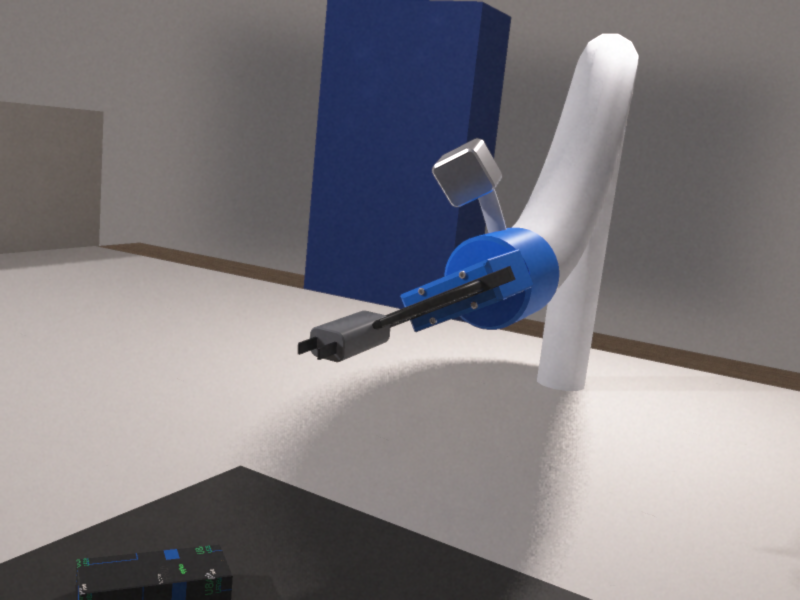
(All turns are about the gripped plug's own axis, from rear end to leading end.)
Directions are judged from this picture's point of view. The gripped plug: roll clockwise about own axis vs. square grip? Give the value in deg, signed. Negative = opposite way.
29

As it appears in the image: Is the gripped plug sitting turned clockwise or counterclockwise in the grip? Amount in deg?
Clockwise, 29°

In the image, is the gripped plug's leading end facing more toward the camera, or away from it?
Toward

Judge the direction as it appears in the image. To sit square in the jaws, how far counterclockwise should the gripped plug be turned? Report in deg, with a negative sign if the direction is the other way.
29

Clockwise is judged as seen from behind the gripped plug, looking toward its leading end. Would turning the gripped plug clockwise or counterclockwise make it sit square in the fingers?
Clockwise
